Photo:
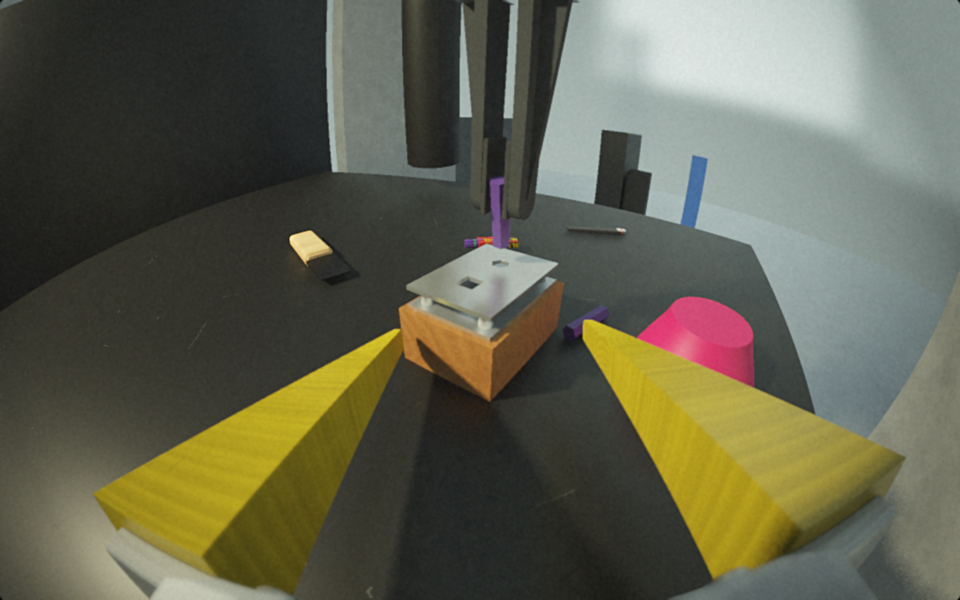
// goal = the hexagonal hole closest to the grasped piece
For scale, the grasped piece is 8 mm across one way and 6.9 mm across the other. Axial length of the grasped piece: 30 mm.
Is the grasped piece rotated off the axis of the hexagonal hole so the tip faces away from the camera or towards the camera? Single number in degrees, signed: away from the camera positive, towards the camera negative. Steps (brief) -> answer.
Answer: If it were straight, the grasped piece would be seen about 69° from end-on
It's seen about 54° from end-on
Its rear end leans 69 - 54 = 15° towards the camera, so its tip points away from the camera
Answer: 15
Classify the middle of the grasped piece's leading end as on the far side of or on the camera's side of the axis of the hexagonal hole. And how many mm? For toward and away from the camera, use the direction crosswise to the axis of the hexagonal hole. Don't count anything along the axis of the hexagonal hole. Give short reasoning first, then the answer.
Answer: Tip at (501, 243), hexagonal hole at (500, 263)
Gap along the axis ≈ 8.0 mm
Pushed straight in, it lands at (500, 260)
Its miss has a component of 2.6 px away from the camera
Scale that way ≈ 0.92 px/mm
Offset = 2.6 / 0.92 = 2.8 mm
Answer: far side, 2.8 mm
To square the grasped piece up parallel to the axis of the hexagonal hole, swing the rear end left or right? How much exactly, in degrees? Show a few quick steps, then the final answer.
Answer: Tip at (501, 243)
30 mm back along its center line: (499, 180)
If it were straight, that would be at (503, 174)
The difference has a component of 4.1 px left
At about 2.57 px/mm, that's 4.1 / 2.57 = 1.6 mm
Its rear end leans asin(1.6 / 30) = 3° that way, so its tip points right
Answer: right, 3 degrees
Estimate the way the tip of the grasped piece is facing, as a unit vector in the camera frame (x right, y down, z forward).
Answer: [0.06, 0.71, 0.71]
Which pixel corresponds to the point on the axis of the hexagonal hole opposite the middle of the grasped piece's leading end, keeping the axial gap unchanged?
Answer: (501, 246)
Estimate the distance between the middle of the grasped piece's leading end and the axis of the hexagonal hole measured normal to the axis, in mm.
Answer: 2.8 mm
